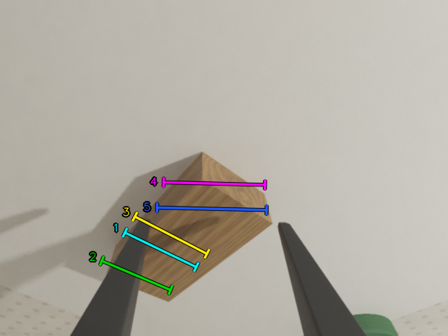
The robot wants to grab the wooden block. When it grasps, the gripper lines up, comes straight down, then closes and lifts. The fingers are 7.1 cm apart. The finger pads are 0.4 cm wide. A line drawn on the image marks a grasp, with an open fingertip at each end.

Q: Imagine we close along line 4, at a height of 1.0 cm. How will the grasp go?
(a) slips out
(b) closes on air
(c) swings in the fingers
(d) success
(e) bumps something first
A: a
